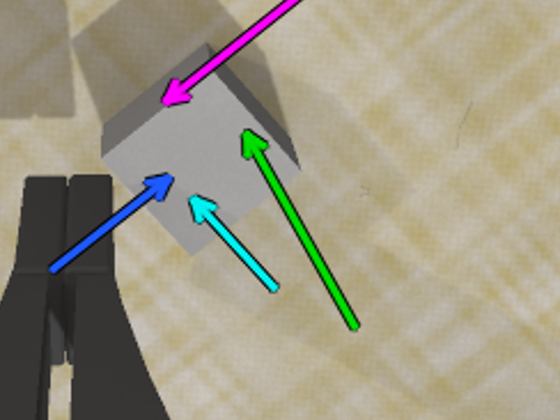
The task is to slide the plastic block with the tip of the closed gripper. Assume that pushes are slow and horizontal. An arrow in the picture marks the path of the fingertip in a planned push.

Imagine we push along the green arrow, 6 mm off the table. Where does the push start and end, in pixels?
From (354, 326) to (246, 134)

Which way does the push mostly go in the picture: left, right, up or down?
up

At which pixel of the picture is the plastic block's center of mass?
(199, 147)

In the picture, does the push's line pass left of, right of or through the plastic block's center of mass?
Right of it

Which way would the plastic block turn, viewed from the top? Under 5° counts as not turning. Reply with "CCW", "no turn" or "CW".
CCW
